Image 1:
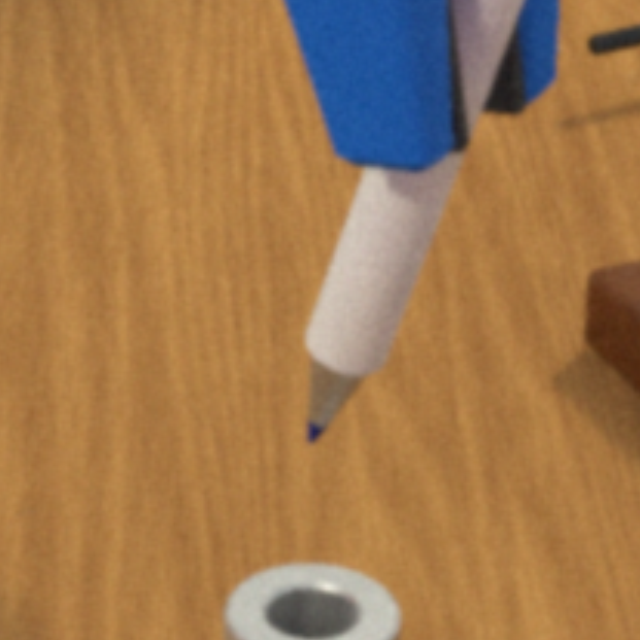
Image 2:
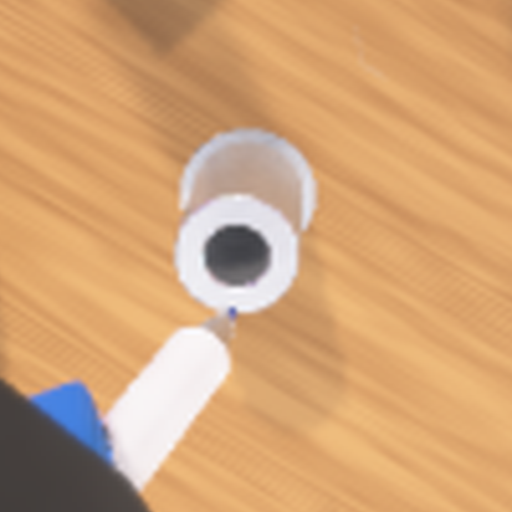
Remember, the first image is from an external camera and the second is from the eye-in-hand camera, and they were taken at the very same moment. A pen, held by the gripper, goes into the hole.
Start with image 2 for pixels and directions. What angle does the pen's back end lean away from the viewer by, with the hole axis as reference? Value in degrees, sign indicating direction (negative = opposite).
10

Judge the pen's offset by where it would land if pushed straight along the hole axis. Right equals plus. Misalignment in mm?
1.1 mm

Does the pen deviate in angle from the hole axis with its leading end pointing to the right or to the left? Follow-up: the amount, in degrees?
Right, 16°

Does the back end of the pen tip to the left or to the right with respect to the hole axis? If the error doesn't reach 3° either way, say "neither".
Left

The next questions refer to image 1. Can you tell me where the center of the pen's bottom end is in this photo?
(310, 440)

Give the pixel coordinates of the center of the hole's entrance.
(312, 610)

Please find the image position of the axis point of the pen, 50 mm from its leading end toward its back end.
(448, 68)

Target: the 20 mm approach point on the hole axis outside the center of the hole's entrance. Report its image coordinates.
(312, 452)

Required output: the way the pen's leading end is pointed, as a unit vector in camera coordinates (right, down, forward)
[-0.20, 0.80, 0.57]

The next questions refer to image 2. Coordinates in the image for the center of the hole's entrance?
(236, 256)

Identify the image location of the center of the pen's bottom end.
(234, 310)

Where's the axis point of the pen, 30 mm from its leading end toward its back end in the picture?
(147, 420)

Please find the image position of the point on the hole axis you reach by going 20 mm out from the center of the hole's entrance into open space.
(227, 304)

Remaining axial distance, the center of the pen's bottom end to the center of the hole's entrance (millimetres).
20.7 mm

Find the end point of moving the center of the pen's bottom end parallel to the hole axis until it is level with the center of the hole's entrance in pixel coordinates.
(243, 259)

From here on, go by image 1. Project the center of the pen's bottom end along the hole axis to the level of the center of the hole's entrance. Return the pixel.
(310, 604)

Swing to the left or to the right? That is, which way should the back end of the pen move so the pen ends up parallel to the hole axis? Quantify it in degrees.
Left, 15°

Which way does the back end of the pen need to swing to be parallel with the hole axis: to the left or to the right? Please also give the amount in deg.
Left, 15°
